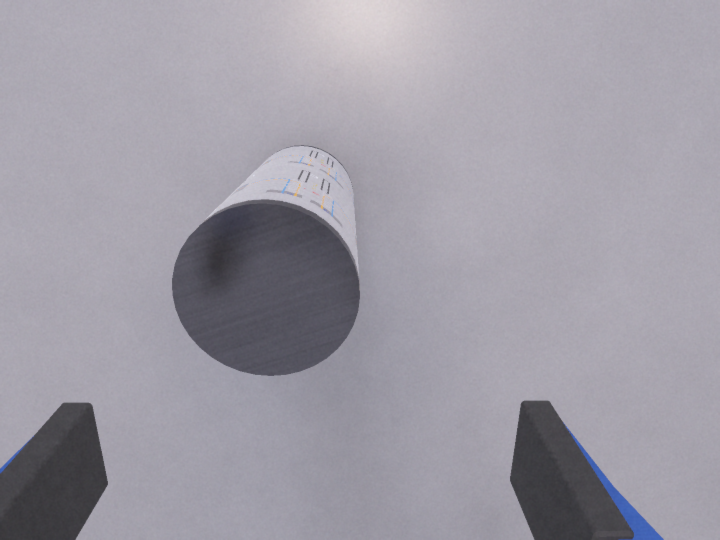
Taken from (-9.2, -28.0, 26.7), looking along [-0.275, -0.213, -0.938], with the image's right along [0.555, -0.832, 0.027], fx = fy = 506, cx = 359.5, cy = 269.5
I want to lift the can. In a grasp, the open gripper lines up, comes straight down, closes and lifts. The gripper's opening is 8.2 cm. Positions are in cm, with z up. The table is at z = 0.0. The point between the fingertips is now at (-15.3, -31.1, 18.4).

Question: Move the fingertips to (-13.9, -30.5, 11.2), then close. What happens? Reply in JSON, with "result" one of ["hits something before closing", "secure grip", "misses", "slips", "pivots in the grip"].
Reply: {"result": "hits something before closing"}

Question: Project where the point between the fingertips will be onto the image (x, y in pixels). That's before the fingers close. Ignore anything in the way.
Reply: (331, 256)

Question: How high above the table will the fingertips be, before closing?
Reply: 11.2 cm
